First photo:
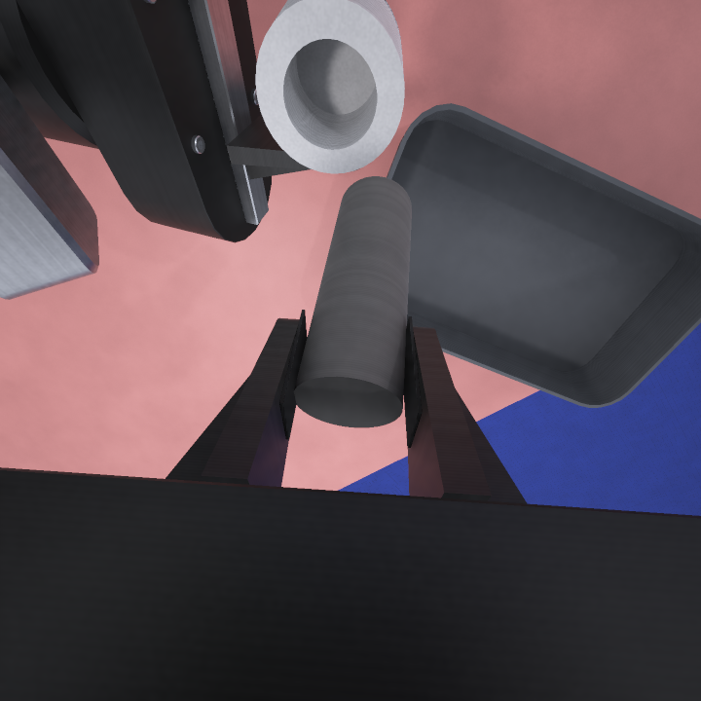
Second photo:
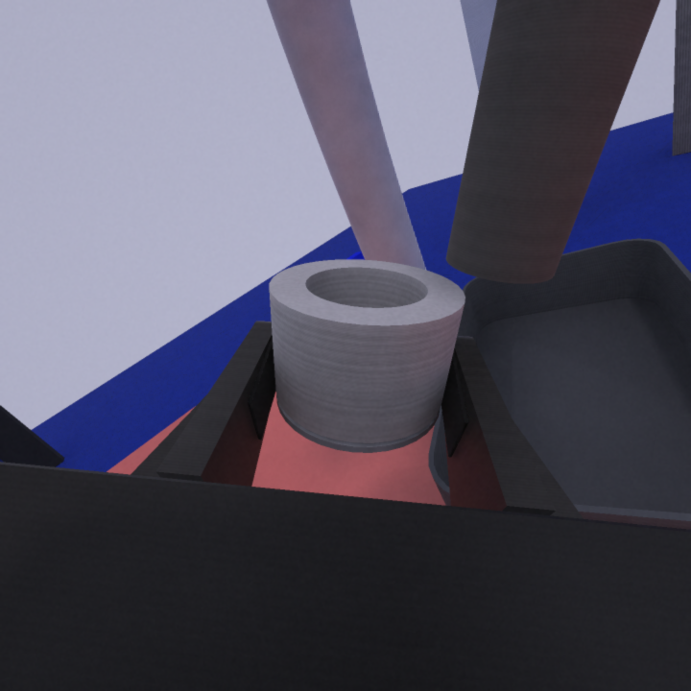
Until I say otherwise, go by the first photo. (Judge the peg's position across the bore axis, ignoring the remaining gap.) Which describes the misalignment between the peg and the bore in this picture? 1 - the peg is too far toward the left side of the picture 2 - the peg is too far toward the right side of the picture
2

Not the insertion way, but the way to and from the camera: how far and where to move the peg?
28.0 mm closer to the camera

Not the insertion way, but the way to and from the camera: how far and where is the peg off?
28.0 mm too far from the camera

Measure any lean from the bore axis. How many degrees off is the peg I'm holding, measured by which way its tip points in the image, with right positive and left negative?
4°
